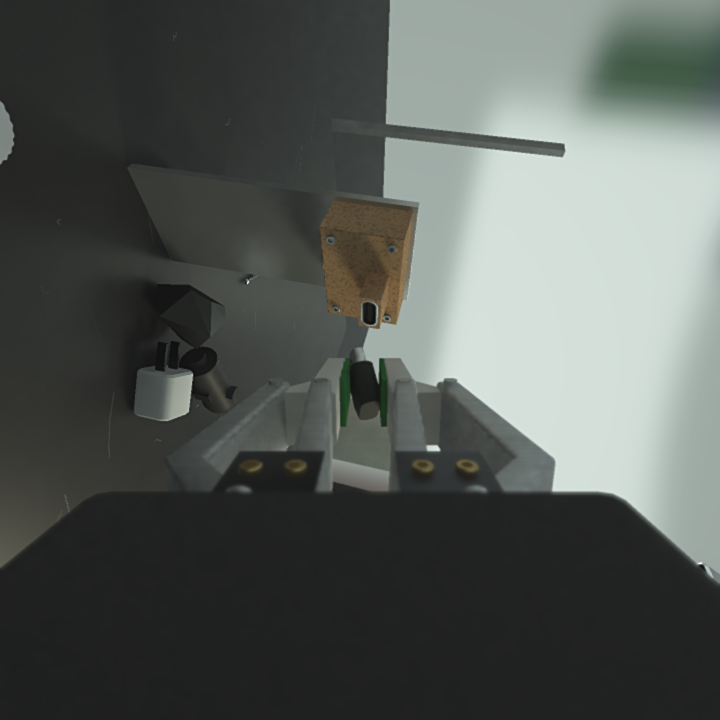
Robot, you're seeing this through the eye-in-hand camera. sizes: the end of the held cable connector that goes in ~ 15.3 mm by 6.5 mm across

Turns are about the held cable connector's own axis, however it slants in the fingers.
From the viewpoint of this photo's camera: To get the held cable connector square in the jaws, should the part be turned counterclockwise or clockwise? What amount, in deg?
6° counterclockwise
